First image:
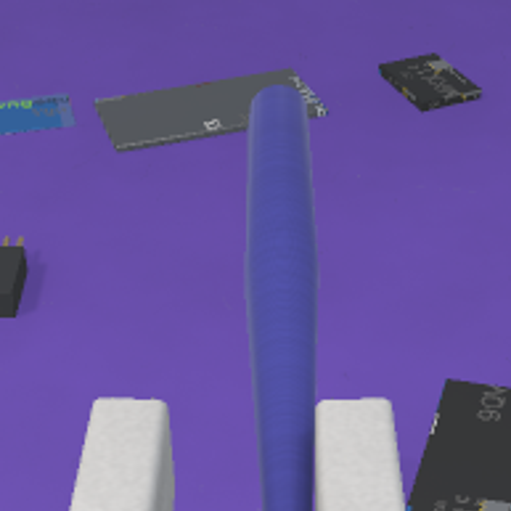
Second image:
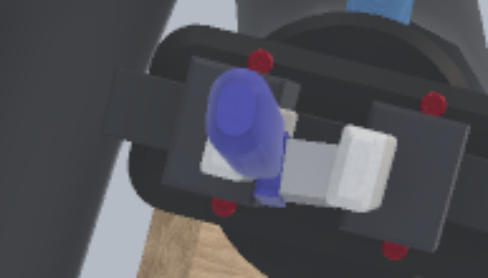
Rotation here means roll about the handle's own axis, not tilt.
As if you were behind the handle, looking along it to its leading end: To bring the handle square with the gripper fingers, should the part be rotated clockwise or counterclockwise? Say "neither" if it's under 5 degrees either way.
Counterclockwise
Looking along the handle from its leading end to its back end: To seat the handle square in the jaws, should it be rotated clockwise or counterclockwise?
Clockwise
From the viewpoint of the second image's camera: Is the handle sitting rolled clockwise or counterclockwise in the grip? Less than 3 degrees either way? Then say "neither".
Counterclockwise
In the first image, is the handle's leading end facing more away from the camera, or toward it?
Away
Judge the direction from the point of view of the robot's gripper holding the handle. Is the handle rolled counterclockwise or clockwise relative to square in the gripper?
Clockwise
